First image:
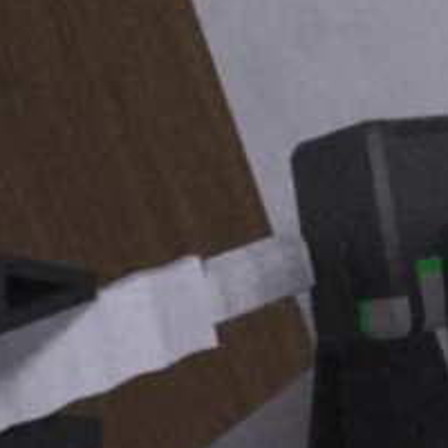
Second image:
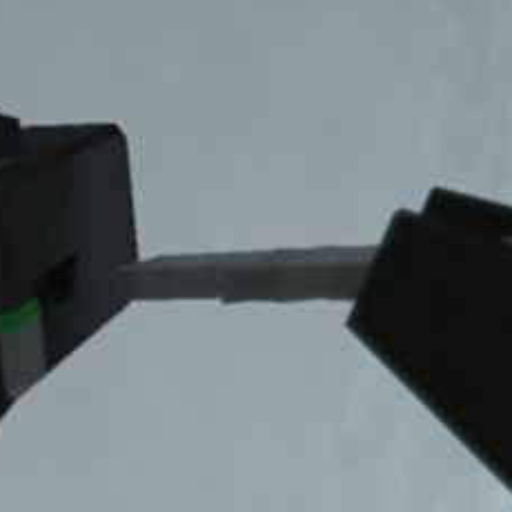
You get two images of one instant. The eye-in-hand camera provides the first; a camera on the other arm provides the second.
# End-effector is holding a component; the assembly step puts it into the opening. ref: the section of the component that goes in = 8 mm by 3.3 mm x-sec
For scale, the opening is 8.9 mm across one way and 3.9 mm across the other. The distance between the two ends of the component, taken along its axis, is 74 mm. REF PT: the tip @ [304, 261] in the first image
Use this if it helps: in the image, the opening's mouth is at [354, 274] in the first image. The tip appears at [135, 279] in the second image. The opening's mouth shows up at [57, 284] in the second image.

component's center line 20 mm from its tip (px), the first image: [152, 318]
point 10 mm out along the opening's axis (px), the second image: [146, 285]
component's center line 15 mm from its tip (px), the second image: [260, 274]
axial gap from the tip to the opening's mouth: 7 mm
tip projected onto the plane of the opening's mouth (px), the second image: [71, 278]
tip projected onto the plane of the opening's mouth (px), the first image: [353, 252]
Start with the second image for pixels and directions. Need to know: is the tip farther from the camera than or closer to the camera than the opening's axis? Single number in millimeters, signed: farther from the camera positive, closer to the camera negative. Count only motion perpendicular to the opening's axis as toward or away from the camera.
3
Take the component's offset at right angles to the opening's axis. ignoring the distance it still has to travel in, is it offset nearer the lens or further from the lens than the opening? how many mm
further from the lens, 3 mm
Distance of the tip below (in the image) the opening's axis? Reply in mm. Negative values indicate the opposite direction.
-1
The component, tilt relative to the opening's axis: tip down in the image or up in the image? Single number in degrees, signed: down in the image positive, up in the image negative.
2
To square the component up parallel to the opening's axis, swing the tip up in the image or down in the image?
up
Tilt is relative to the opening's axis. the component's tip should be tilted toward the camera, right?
yes
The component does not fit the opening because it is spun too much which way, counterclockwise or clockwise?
clockwise
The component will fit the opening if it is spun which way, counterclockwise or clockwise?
counterclockwise
